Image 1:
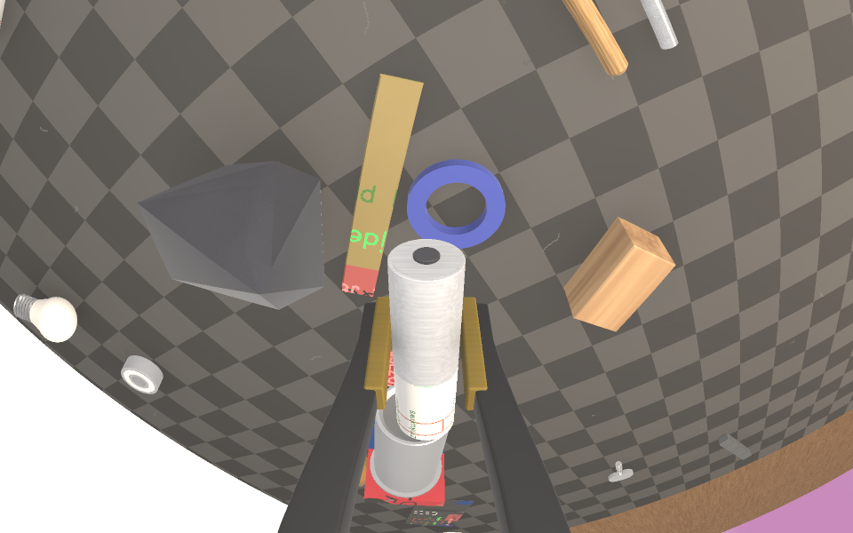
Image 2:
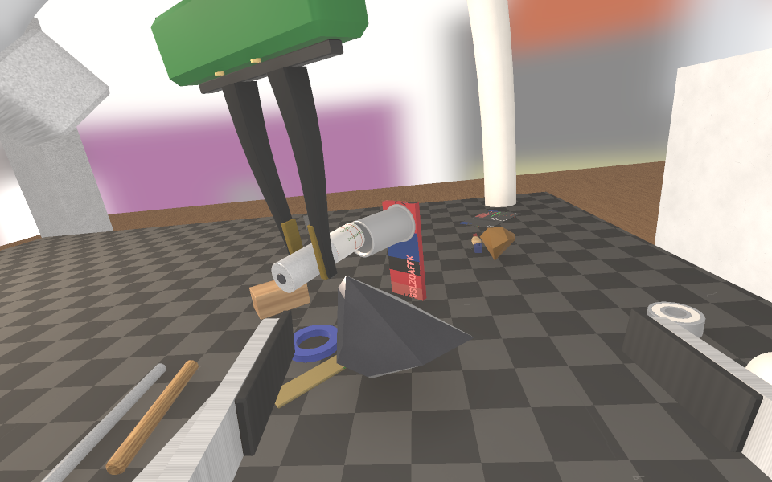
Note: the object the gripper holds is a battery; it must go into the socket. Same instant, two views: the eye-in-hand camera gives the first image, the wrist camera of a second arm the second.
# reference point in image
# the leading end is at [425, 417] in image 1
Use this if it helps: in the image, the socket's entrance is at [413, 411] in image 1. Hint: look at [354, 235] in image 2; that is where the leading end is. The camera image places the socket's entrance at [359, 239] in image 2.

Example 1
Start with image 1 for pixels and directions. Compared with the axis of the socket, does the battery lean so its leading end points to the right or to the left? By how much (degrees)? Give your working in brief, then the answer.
Leading end at [425, 417]
50 mm back along its center line: [426, 315]
If it were straight, that would be at [442, 327]
The difference has a component of 18.0 px to the left
At about 3.45 px/mm, that's 18.0 / 3.45 = 5.2 mm
Its back end leans asin(5.2 / 50) = 6° that way, so its leading end points to the right
Answer: 6° right
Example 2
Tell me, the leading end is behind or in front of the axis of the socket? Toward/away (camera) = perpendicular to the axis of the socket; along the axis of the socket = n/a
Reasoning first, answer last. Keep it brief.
Image 1: leading end at [425, 417], socket at [413, 411]
Image 2: leading end at [354, 235], socket at [359, 239]
Let g be the gap along the axis, d the offset away from image 1's camera, and s the offset to the right in image 1
s ≈ 4.6 mm
In image 1 it looks -1.7 mm out along the axis: 0.53 g + 0.85 d - 0.02 s = -1.7
In image 2 it looks 2.8 mm out along the axis: 0.77 g + 0.31 d + 0.56 s = 2.8
Solving: g = 1.4 mm, d = -2.8 mm
Answer: in front
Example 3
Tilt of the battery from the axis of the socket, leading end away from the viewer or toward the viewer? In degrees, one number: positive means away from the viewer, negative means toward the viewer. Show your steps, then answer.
If it were straight, the battery would be seen about 32° from end-on
It's seen about 37° from end-on
Its back end leans 37 - 32 = 5° away from the viewer, so its leading end points toward the viewer
Answer: -5
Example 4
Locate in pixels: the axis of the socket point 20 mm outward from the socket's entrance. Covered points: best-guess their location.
[418, 380]
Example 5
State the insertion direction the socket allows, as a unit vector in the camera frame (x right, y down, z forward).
[-0.10, 0.77, 0.63]
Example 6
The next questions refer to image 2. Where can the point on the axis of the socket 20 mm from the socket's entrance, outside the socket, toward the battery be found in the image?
[340, 247]
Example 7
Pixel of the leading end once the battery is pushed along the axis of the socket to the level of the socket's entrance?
[355, 234]
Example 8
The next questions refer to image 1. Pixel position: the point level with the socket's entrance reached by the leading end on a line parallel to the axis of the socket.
[425, 419]
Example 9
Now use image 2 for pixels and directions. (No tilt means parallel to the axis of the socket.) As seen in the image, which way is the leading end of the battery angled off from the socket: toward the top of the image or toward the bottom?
top
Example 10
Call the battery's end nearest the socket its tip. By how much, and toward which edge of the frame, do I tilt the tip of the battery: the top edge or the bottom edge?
7° toward the bottom edge
